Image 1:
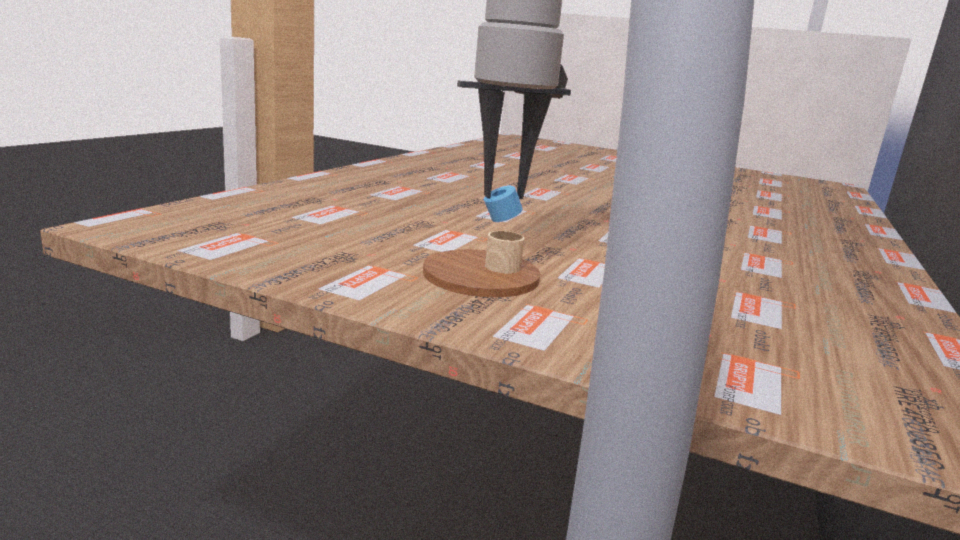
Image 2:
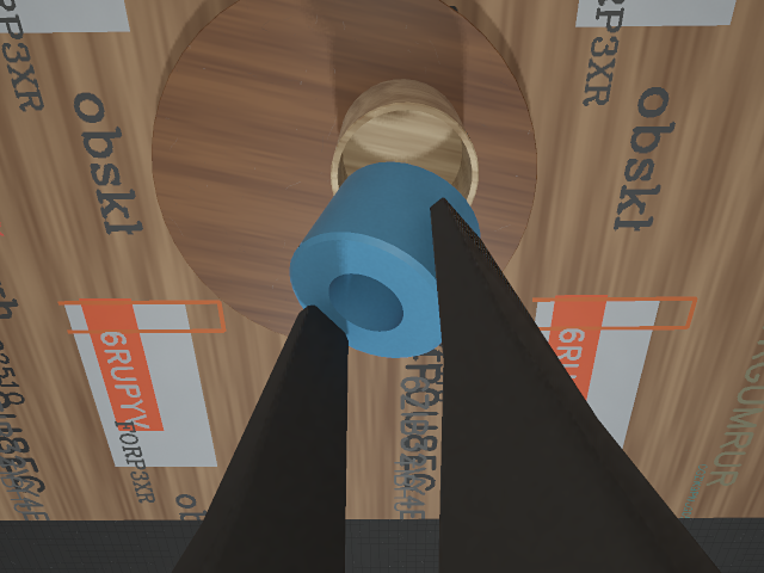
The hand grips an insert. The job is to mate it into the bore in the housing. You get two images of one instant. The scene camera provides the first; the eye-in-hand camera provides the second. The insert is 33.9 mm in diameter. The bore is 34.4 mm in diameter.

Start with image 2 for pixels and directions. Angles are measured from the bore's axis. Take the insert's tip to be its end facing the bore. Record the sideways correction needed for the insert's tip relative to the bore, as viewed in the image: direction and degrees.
Left, 22°
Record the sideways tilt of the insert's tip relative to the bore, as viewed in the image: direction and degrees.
Right, 22°
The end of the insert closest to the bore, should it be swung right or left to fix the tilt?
It should be swung left.
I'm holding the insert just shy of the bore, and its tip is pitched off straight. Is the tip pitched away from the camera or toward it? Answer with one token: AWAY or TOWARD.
TOWARD
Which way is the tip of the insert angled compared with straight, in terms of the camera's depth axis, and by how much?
Toward the camera, 15°
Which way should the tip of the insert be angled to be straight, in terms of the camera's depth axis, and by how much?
Away from the camera, 15°
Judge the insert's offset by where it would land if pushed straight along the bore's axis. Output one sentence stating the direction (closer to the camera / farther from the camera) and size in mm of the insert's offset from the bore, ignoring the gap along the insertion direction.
The insert is 3.5 mm farther from the camera.
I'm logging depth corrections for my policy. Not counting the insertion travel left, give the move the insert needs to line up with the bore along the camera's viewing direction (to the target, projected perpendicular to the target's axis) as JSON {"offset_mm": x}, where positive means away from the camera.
{"offset_mm": -3.5}
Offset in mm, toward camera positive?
-3.5 mm
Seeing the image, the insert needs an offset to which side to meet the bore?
The right
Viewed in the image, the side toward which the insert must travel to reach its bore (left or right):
Right
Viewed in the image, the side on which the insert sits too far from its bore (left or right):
Left
